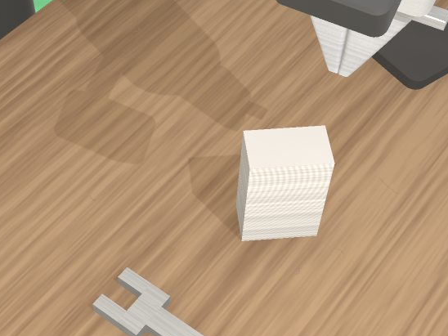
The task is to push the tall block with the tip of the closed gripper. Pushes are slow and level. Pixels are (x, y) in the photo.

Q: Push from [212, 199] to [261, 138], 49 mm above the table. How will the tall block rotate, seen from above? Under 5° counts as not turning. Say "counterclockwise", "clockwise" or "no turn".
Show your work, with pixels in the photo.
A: In the photo, it goes mostly up.
The center of mass is at [281, 185]. Projected to the push's height, it's at [282, 178].
The push's line passes left of the center of mass.
Pushing up, left of the center of mass, turns it clockwise.
Answer: clockwise
